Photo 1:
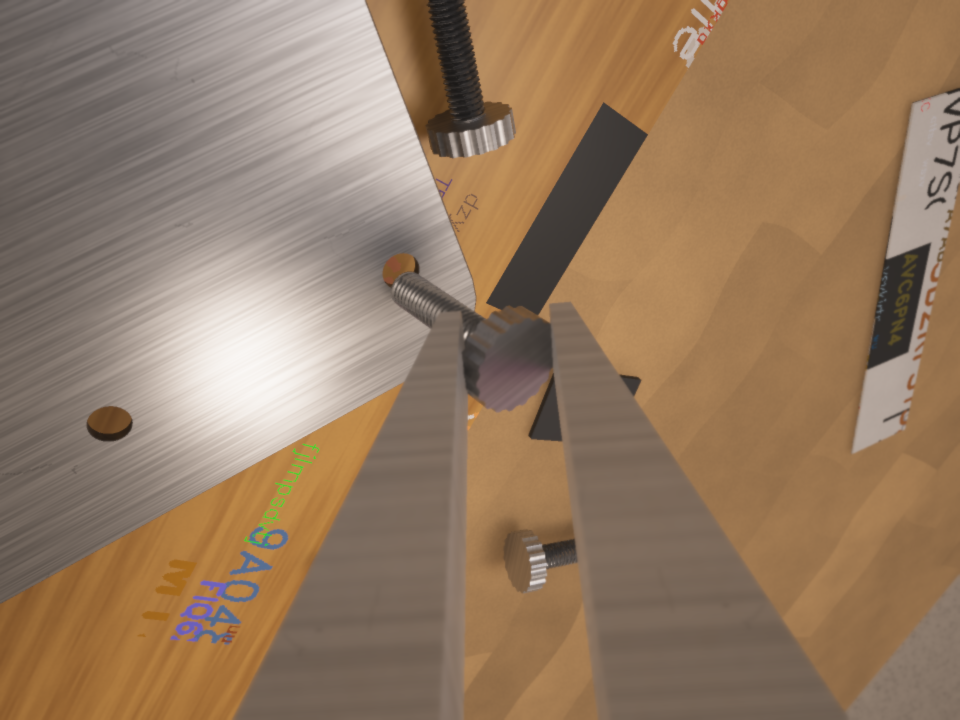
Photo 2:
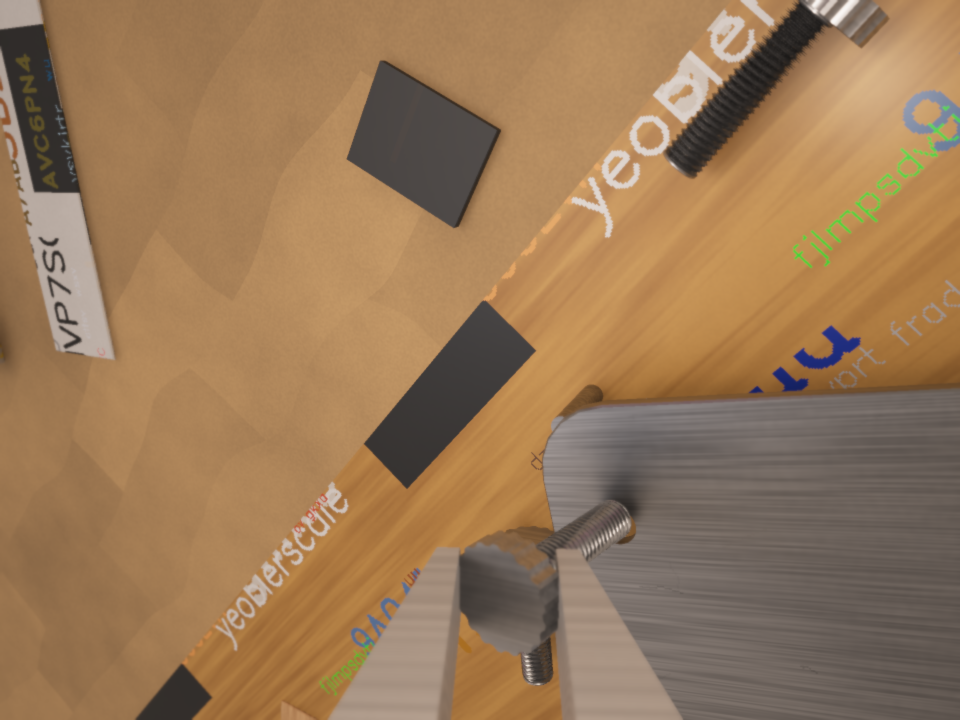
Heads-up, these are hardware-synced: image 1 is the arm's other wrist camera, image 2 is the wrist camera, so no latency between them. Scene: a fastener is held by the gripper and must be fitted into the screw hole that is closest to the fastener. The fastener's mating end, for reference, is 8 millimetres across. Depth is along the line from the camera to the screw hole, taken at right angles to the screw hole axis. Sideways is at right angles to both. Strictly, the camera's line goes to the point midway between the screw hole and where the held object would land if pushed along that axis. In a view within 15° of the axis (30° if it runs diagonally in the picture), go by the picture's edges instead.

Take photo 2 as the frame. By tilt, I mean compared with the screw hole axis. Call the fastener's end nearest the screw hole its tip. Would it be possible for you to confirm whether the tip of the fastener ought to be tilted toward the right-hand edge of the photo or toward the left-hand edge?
It ought to be tilted toward the left-hand edge.
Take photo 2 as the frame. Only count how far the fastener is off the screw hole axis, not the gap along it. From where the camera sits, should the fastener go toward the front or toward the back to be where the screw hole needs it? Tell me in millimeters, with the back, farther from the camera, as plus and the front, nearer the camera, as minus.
+2.8 mm
